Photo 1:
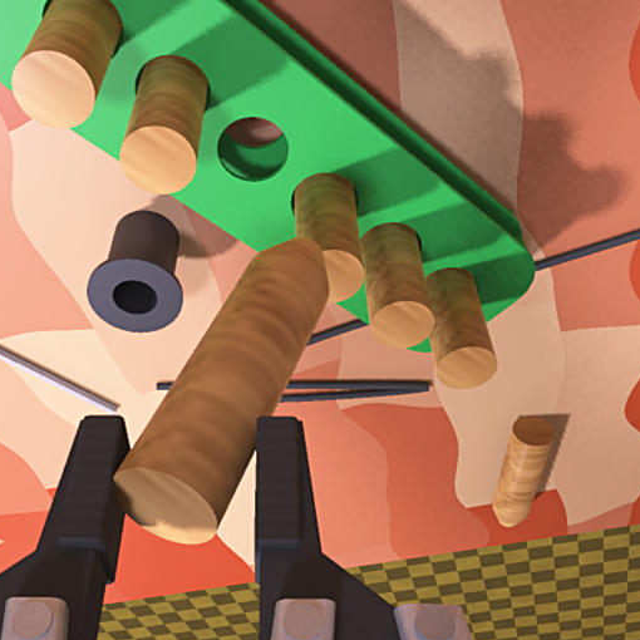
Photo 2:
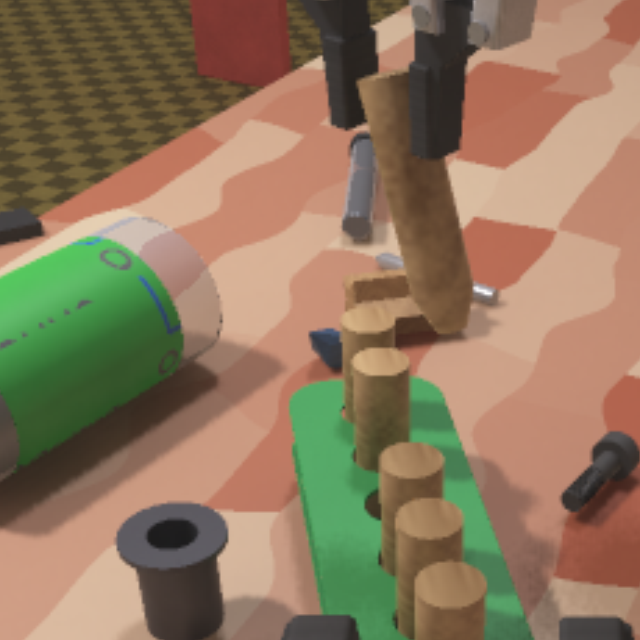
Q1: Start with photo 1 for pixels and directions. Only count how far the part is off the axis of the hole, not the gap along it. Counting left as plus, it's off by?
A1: -11.1 mm
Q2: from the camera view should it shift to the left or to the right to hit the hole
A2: to the left
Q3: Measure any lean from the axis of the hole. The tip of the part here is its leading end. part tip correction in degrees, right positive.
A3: -19.4
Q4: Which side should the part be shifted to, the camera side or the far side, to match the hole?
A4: The far side, 9.2 mm.
